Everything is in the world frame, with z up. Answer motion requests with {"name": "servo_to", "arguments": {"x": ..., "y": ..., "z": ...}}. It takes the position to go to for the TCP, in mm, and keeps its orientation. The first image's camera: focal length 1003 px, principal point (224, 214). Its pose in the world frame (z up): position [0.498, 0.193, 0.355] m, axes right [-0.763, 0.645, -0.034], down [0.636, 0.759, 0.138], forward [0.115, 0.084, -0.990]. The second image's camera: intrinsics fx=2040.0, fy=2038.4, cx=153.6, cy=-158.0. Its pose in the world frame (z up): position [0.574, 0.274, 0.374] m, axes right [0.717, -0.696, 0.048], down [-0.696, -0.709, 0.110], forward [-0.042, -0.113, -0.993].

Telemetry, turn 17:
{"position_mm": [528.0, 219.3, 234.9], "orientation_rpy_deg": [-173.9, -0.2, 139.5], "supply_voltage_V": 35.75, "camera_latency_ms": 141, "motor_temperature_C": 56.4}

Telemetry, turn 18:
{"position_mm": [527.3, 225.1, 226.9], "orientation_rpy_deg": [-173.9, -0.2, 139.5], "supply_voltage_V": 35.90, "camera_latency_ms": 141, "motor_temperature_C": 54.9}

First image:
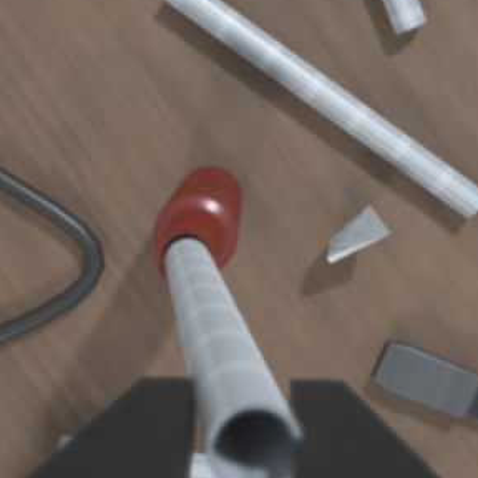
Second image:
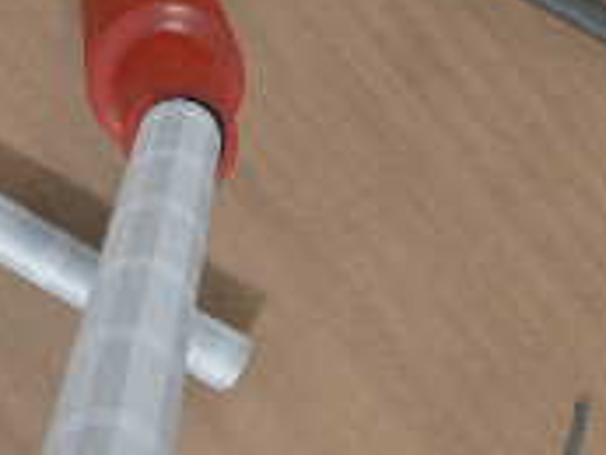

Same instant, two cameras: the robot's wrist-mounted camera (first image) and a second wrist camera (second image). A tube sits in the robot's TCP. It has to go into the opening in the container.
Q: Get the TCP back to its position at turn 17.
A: {"name": "servo_to", "arguments": {"x": 528.0, "y": 219.3, "z": 234.9}}
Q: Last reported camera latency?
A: 141 ms
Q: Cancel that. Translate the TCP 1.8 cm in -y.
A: {"name": "servo_to", "arguments": {"x": 527.3, "y": 207.1, "z": 226.9}}
